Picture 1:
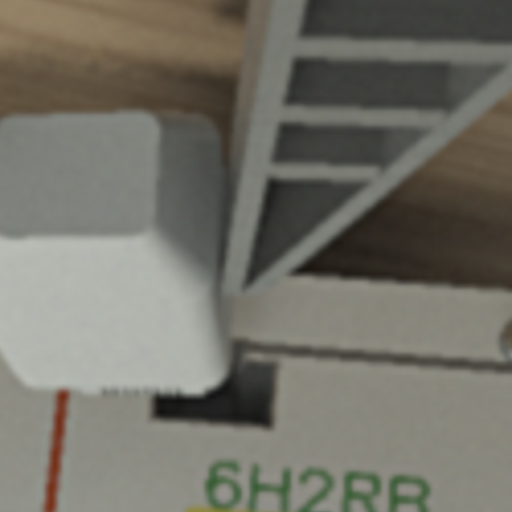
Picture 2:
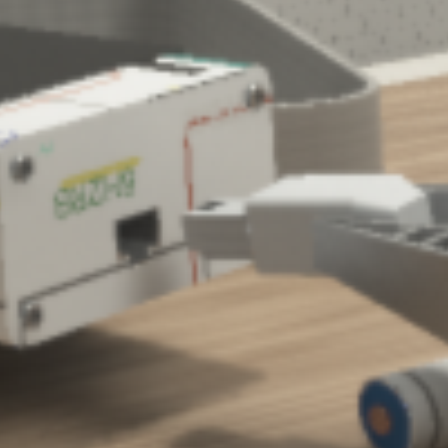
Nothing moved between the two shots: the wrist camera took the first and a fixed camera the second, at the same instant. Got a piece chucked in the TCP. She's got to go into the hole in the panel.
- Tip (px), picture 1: (145, 361)
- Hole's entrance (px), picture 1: (214, 390)
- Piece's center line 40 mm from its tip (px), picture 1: (78, 190)
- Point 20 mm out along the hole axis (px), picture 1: (229, 301)
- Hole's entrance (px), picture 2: (138, 233)
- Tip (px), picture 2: (200, 225)
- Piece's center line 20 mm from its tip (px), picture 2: (298, 225)
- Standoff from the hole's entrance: 8.6 mm
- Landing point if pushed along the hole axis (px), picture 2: (162, 218)
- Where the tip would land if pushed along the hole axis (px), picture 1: (143, 396)
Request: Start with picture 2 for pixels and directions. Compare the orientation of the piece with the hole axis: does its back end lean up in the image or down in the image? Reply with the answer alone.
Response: Up
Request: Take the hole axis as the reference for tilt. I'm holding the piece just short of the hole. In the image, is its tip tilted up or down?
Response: Down
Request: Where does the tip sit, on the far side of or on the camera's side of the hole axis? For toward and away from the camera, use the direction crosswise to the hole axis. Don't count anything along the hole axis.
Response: Far side
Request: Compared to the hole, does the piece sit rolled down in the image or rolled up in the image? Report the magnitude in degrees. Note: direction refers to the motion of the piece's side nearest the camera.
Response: Down, 2.0°
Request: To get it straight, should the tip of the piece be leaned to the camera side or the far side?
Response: Lean it 4.2° to the far side.
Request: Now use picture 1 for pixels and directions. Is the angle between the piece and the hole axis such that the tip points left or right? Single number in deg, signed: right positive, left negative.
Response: +7.0
